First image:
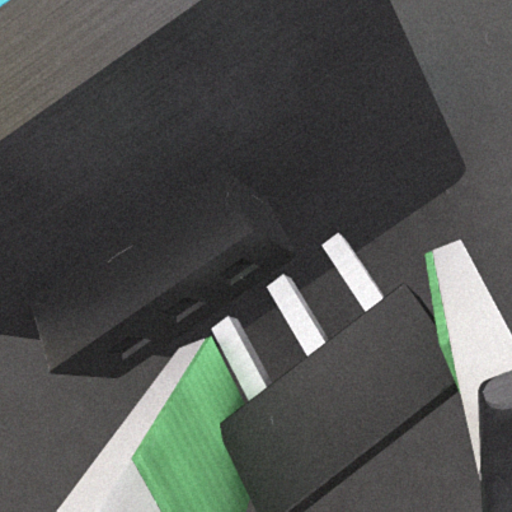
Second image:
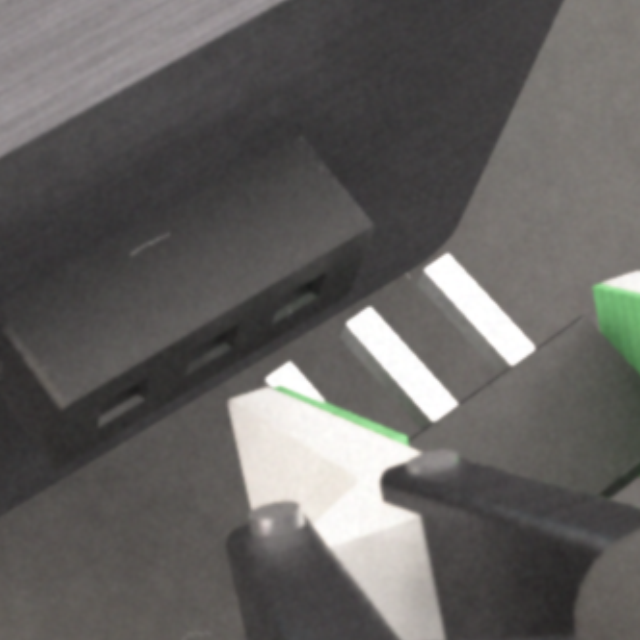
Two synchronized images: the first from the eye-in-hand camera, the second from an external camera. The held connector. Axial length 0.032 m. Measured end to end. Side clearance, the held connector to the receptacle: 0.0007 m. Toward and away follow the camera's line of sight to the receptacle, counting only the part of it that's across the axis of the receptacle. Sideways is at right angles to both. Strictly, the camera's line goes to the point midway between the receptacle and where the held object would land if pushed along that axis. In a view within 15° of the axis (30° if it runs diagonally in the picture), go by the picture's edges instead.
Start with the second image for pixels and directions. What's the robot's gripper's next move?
Swing the held connector's tail end 3 degrees to the left and 2 degrees toward the viewer, pivoting on its leading end. Twist it 2 degrees anticlockwise, as seen from its tail end. Shift the held connector 14 mm to the left and 10 mm toward the viewer. Then slide it straight in.

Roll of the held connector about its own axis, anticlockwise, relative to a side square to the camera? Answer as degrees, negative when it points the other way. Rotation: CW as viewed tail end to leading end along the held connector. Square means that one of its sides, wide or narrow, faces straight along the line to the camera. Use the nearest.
-27

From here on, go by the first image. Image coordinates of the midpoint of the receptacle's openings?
(180, 310)

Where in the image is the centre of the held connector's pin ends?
(279, 282)

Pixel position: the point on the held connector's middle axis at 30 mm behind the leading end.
(370, 433)

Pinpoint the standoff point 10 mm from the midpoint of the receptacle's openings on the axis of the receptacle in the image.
(201, 360)

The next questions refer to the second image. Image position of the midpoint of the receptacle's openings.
(212, 349)

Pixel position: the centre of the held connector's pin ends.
(354, 322)

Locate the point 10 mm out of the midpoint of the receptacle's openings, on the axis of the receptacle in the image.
(265, 418)

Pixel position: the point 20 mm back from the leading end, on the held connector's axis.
(472, 453)

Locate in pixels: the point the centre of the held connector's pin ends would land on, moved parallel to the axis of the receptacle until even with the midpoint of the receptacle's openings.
(329, 290)

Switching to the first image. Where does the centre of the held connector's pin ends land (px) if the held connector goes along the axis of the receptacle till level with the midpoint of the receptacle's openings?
(268, 260)

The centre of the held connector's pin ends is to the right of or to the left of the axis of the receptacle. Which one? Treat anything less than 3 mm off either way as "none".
right

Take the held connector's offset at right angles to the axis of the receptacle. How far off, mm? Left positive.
-17 mm
